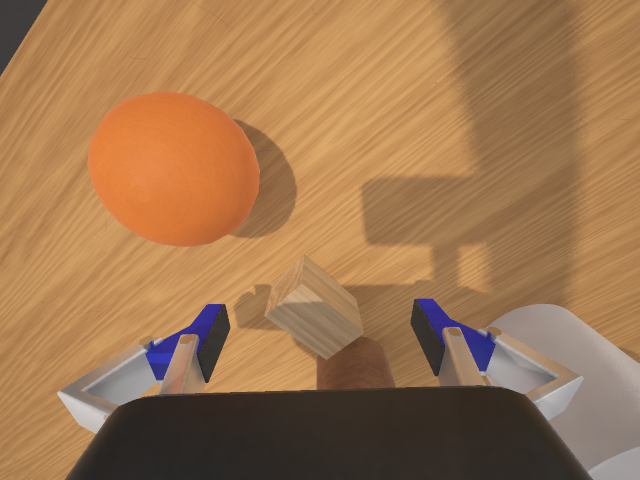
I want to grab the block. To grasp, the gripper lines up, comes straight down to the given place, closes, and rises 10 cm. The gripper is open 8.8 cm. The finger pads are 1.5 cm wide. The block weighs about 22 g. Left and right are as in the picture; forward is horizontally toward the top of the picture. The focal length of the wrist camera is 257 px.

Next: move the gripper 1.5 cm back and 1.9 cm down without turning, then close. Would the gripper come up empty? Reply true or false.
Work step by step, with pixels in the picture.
Open fingertips: (241, 312) and (396, 308)
Their height above the table: 1.6 cm
Way in: clear.
The fingers overlap it by 1.3 cm from their tips.
Width at the pads: 4.7 cm
Once gripped, the pads press on it head-on.
Weight: about 22 g
Center of mass: (315, 306), 0.3 cm horizontally from the middle of where it's gripped
The pads can hold that.
Answer: false
